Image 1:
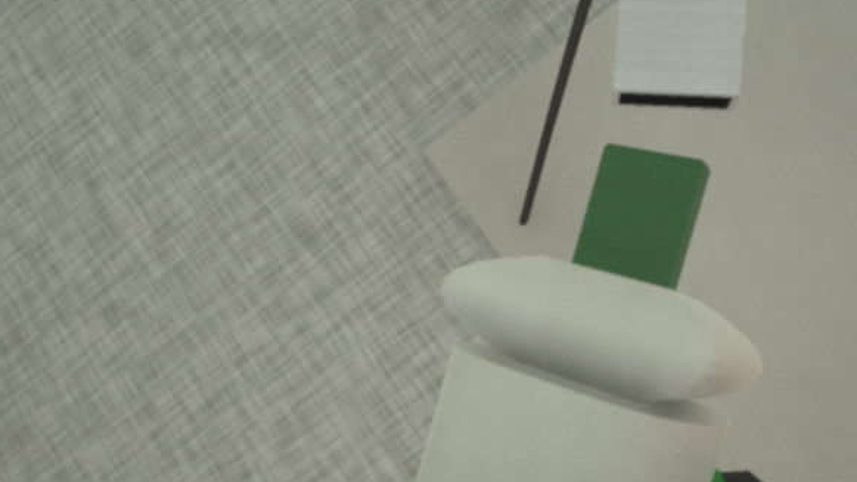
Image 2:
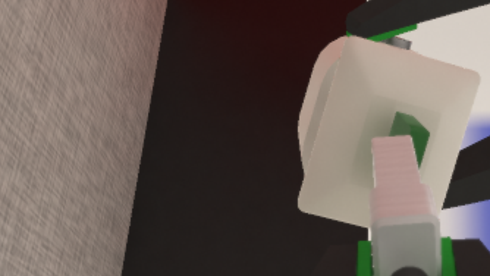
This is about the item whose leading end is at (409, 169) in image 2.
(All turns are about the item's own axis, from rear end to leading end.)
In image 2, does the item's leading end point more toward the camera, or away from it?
Toward
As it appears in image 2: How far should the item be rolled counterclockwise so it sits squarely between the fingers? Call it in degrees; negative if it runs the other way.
26.6
